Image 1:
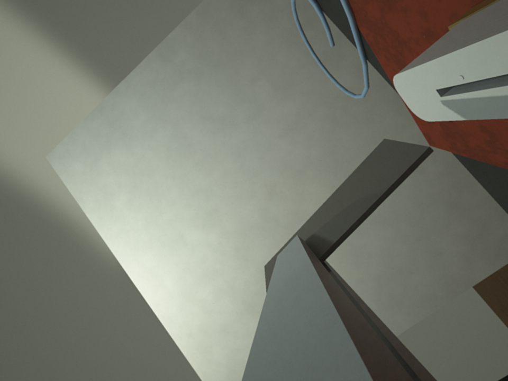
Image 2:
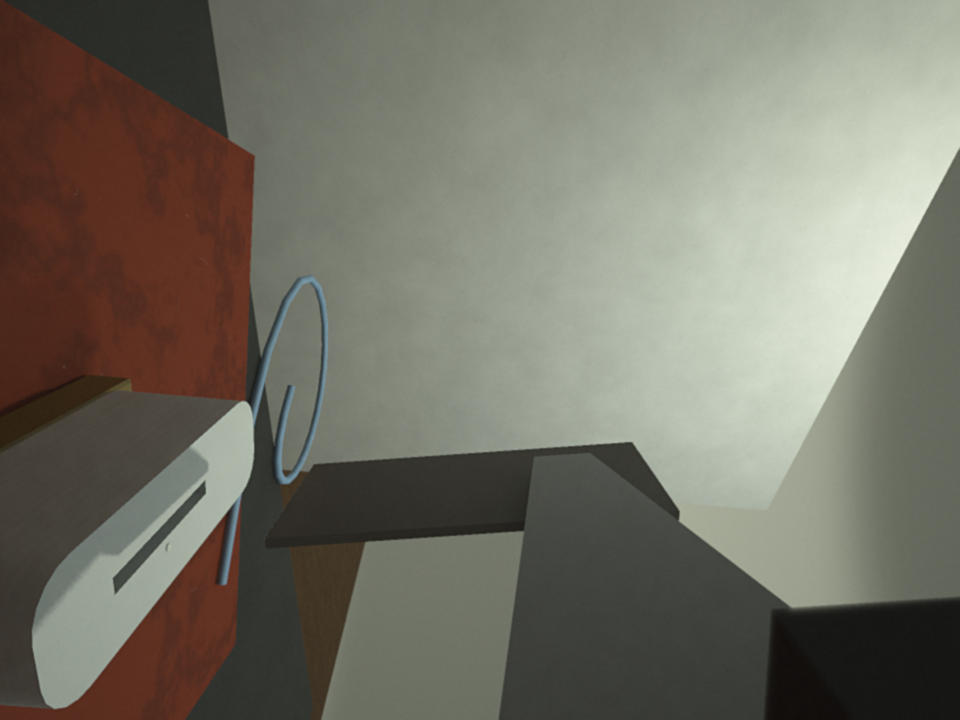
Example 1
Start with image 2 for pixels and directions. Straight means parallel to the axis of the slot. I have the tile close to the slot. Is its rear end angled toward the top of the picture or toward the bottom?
Top
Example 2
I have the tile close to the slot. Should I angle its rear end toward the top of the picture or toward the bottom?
Bottom
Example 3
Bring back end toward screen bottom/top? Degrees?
Toward screen bottom, 8°
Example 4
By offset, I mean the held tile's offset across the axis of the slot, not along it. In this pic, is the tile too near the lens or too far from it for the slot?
Too far
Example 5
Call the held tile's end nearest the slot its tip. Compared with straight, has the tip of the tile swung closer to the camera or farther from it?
farther
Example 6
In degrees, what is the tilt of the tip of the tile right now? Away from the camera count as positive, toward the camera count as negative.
+5°
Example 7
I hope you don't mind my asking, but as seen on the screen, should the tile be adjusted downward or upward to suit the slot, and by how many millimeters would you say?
Downward, 9 mm
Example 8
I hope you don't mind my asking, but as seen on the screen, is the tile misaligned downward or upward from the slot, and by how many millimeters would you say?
Upward, 9 mm
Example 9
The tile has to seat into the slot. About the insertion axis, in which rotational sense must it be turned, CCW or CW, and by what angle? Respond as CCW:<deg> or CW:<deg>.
CCW:3
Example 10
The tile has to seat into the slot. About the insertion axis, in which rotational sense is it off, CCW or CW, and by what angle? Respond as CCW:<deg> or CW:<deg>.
CW:3
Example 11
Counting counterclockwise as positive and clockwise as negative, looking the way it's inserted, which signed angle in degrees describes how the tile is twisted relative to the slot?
-3°
